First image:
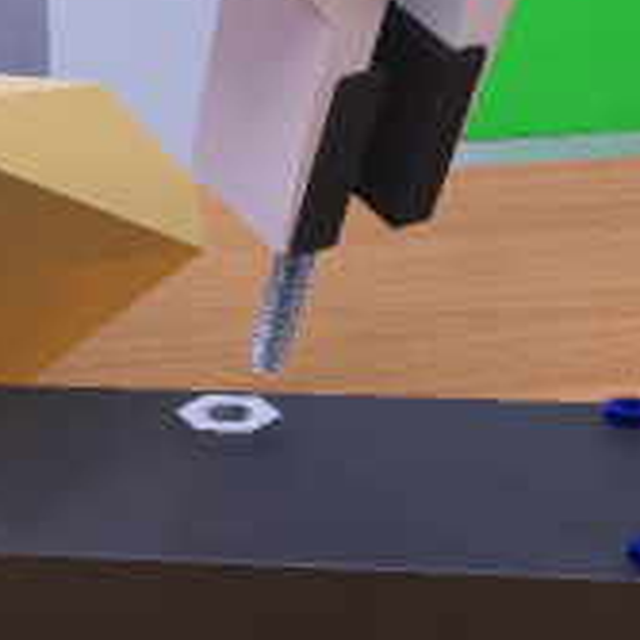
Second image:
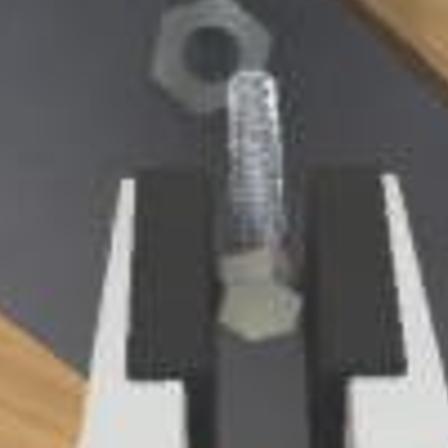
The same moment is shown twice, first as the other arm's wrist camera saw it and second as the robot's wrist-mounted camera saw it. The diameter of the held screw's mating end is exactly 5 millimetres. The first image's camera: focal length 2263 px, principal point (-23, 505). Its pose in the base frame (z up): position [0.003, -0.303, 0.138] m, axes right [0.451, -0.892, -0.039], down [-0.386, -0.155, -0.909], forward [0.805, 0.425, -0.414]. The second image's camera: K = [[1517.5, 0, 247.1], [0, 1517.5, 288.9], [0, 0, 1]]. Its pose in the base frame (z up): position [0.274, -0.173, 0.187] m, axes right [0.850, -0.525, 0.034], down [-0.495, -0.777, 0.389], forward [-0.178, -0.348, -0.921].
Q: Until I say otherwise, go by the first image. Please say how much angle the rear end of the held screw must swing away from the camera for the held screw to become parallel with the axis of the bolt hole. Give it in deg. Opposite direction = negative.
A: 17

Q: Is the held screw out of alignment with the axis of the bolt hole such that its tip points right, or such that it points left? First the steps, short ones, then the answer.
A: Tip at (264, 363)
10 mm back along its center line: (282, 301)
If it were straight, that would be at (265, 288)
The difference has a component of 17.0 px right
At about 8.11 px/mm, that's 17.0 / 8.11 = 2.1 mm
Its rear end leans asin(2.1 / 10) = 12° that way, so its tip points left
So: Left

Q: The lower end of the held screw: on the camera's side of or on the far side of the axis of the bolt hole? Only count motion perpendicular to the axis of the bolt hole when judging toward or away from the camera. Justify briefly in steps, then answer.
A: The first image: tip at (264, 363), bolt hole at (228, 412)
The second image: tip at (253, 87), bolt hole at (211, 55)
Let g be the gap along the axis, d the offset away from the first image's camera, and s the offset to the right in the first image
s ≈ 4.4 mm
In the first image it looks 6.3 mm out along the axis: 0.93 g + 0.38 d = 6.3
In the second image it looks 3.5 mm out along the axis: 0.24 g - 0.74 d + 0.63 s = 3.5
Solving: g = 6.3 mm, d = 1.1 mm
So: Far side
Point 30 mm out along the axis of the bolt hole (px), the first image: (230, 185)
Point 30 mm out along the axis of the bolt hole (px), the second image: (215, 139)
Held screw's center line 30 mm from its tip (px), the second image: (260, 290)
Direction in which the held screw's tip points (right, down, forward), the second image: [-0.02, -0.69, 0.72]
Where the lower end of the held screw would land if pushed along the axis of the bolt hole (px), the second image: (250, 71)
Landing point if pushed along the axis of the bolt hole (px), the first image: (263, 409)
